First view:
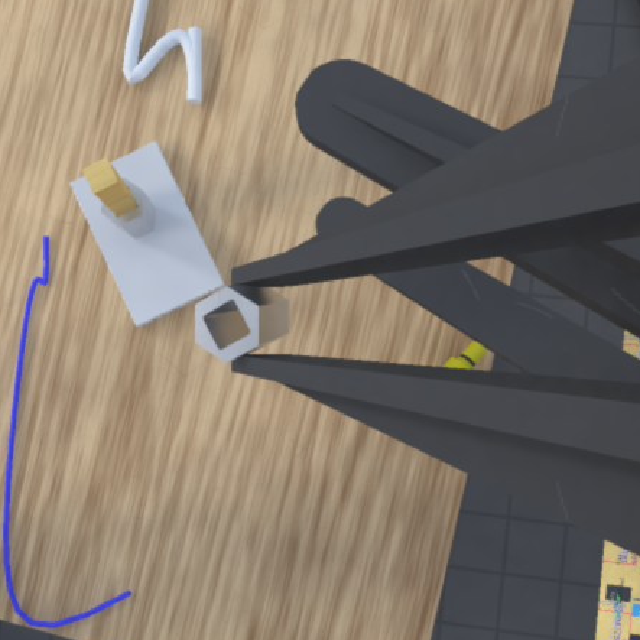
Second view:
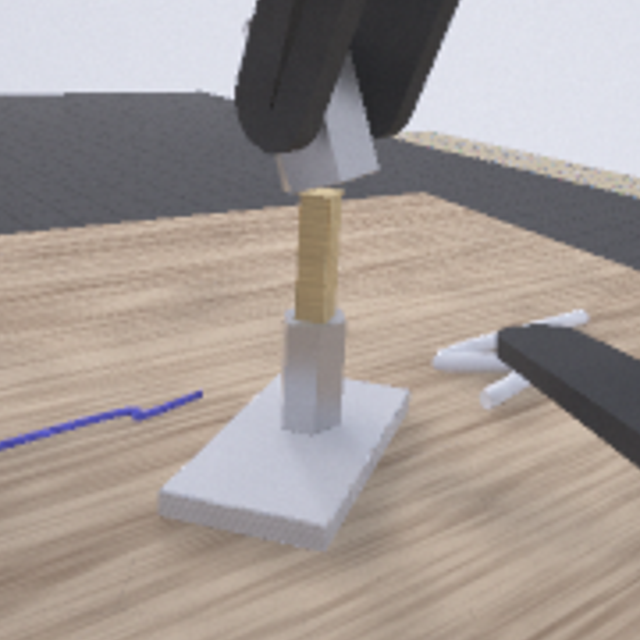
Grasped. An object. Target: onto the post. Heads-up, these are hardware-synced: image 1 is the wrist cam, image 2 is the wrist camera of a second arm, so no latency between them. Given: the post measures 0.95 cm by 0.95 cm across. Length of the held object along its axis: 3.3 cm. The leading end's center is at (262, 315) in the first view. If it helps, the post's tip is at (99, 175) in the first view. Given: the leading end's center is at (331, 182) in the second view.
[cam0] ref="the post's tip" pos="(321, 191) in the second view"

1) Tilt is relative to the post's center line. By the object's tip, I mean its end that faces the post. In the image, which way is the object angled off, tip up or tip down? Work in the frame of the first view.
Tip up

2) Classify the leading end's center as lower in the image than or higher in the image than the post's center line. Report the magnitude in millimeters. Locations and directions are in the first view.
lower, 49.6 mm

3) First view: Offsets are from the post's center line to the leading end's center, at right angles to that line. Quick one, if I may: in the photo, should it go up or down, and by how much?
Up, 49.6 mm

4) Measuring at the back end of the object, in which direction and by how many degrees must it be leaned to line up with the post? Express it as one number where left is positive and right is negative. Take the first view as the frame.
-18°

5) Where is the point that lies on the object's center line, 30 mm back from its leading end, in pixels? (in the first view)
(229, 324)

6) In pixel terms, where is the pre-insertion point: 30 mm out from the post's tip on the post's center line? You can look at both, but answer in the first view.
(75, 146)

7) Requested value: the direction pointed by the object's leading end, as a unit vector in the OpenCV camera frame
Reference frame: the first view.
[0.37, -0.09, 0.93]

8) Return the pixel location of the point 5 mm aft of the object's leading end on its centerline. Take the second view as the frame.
(325, 156)

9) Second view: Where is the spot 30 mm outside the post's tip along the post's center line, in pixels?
(327, 87)

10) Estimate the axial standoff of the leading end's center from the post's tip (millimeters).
19.4 mm

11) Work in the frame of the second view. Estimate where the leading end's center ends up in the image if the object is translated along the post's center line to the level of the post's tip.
(326, 279)

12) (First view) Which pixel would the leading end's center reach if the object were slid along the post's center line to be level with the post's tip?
(260, 318)
